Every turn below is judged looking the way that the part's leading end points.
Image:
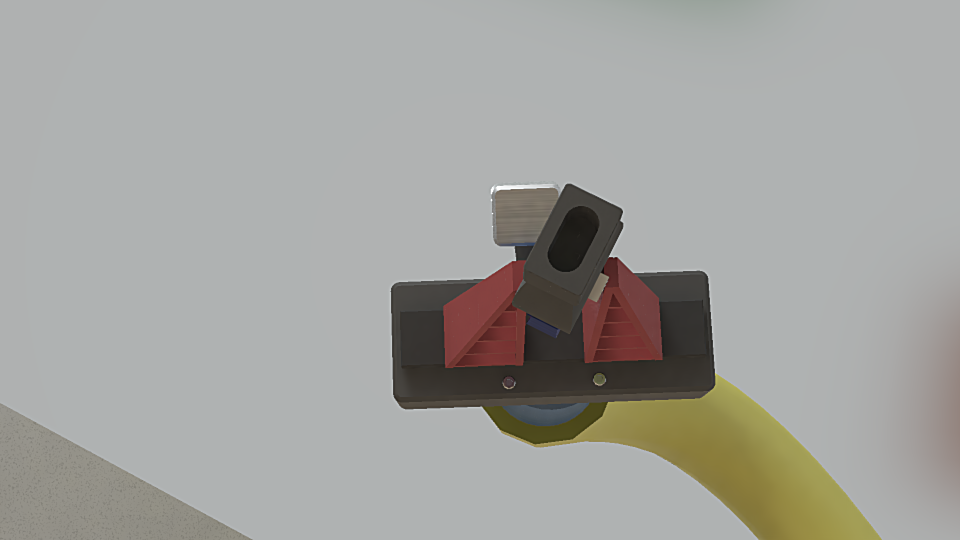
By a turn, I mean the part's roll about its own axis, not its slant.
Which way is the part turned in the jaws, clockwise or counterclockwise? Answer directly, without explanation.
counterclockwise

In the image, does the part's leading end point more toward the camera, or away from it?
toward
